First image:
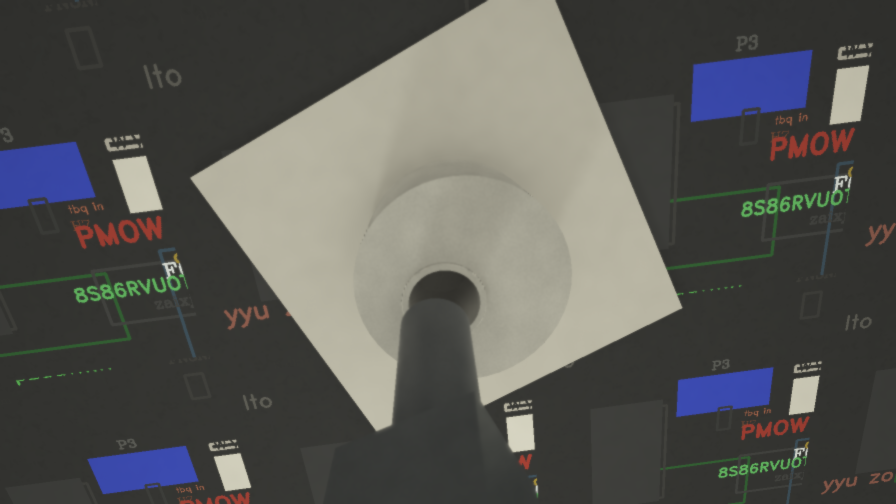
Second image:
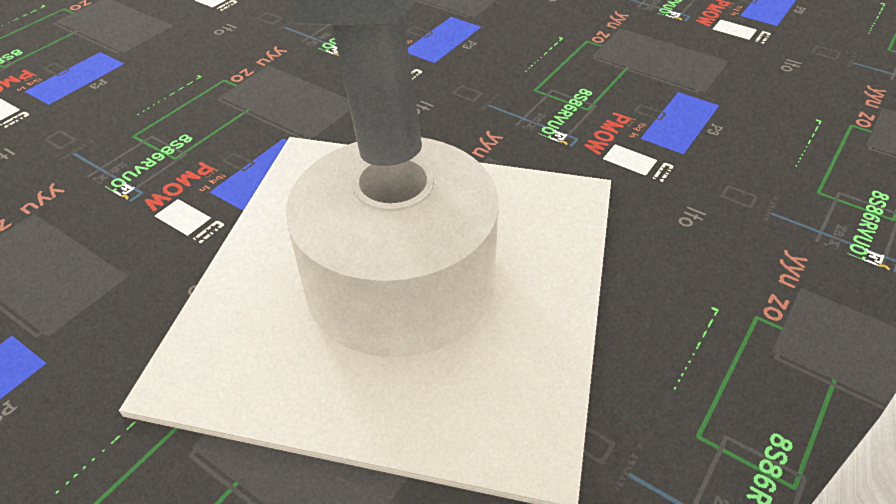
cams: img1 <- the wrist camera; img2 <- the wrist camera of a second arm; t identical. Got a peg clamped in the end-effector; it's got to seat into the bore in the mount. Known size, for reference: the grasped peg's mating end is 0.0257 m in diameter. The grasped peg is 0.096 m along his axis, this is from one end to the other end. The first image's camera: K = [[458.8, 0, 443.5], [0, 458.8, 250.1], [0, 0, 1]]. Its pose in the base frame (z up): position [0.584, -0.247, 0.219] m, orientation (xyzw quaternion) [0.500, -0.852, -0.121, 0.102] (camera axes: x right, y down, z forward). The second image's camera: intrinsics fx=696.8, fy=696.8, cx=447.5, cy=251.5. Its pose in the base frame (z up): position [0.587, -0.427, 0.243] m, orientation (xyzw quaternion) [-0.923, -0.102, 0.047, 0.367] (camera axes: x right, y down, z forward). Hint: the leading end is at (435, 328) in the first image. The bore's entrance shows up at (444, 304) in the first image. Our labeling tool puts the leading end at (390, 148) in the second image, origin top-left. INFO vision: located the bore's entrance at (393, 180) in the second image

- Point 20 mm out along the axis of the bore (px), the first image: (447, 327)
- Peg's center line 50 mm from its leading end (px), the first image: (438, 435)
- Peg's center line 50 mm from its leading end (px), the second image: (369, 30)
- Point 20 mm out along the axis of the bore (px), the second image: (389, 141)
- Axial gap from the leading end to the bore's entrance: 12 mm
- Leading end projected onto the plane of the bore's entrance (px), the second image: (392, 171)
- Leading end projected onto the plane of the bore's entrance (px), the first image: (434, 313)

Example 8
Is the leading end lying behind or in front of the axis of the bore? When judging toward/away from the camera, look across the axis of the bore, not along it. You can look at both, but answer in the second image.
Behind

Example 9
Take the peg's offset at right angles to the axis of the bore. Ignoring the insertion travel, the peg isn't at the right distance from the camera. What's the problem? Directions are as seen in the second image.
It's too far from the camera.

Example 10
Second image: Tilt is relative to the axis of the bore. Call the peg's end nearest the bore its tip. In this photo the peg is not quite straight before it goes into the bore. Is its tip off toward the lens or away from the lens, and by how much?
Toward the lens, 6°

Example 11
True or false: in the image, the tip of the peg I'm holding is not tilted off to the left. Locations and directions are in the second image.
True

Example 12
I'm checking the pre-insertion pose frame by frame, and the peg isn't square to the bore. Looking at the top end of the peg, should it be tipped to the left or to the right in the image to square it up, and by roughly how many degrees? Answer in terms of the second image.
To the right, about 4°

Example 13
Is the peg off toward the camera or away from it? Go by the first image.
away

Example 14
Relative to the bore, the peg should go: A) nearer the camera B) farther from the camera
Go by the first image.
A
